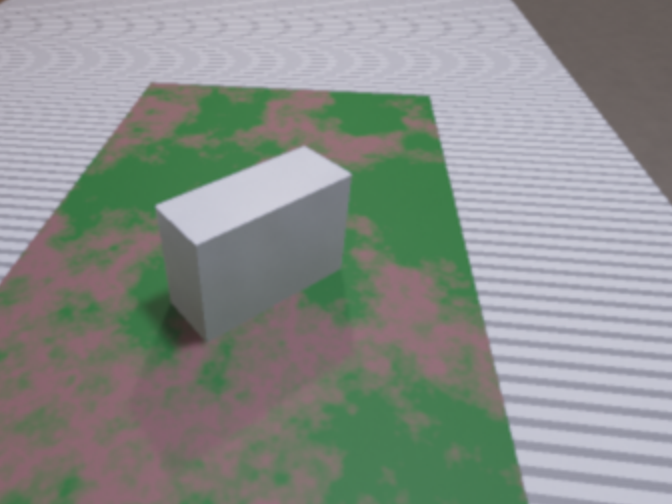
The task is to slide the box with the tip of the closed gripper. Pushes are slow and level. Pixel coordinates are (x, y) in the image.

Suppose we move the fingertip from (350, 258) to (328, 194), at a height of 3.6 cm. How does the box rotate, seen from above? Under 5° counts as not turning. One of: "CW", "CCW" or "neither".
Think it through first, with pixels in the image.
In the image, it goes mostly up.
The center of mass is at (257, 240). Projected to the push's height, it's at (257, 218).
The push's line passes right of the center of mass.
Pushing up, right of the center of mass, turns it counterclockwise.
Answer: CCW
